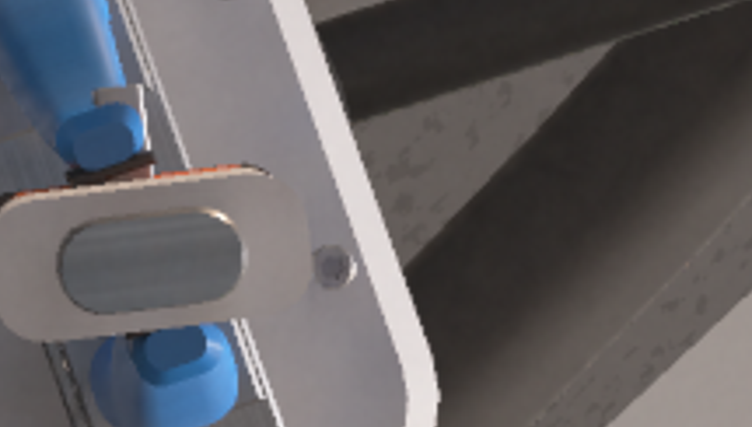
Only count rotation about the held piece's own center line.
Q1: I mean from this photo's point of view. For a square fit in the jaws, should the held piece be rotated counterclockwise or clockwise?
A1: counterclockwise
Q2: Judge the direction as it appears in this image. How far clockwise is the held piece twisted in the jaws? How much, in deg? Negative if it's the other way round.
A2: 11.9
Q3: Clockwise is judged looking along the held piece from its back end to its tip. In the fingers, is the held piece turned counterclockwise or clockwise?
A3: counterclockwise
